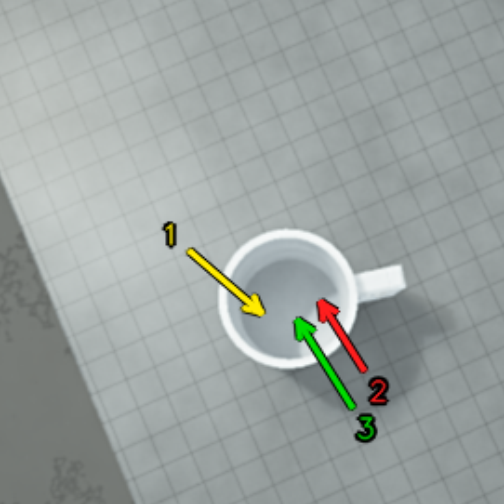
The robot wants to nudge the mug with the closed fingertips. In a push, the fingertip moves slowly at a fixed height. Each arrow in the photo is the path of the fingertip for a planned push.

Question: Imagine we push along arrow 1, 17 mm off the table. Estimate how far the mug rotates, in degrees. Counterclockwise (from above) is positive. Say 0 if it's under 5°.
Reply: 16
